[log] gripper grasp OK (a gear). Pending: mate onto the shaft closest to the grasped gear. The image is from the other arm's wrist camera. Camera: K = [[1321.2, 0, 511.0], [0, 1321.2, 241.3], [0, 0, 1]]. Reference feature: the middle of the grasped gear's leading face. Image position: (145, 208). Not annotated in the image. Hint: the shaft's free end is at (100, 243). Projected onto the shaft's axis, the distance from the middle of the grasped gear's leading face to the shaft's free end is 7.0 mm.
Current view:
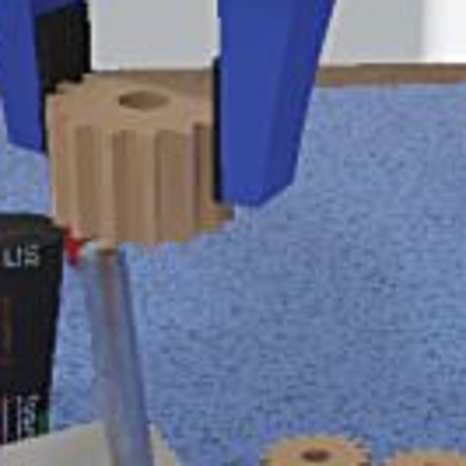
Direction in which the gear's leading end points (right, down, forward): [-0.10, 0.89, 0.44]
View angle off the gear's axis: 64°
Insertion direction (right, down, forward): [0.03, 0.94, 0.34]
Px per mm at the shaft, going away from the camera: 2.0
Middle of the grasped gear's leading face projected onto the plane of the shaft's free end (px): (151, 250)
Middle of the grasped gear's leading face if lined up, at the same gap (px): (94, 202)

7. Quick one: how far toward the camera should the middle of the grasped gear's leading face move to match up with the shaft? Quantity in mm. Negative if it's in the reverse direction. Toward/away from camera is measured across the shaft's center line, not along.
-6

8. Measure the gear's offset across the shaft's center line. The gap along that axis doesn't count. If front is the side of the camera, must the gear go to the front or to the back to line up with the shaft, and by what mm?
To the back, 6 mm.

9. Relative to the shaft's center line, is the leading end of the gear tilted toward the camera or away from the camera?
Away

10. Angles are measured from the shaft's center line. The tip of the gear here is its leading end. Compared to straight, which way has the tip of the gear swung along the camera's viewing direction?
Away from the camera

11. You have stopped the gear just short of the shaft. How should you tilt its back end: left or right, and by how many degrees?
Left, 5°
